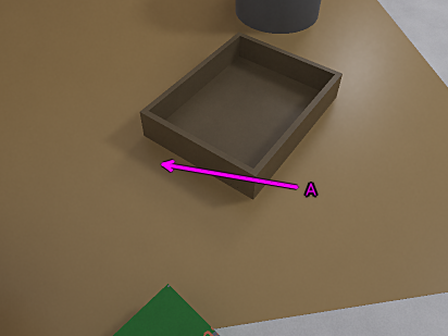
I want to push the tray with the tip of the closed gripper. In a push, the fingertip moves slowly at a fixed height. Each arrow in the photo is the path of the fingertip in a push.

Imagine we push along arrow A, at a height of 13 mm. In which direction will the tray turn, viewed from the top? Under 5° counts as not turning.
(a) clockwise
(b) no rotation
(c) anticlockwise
a
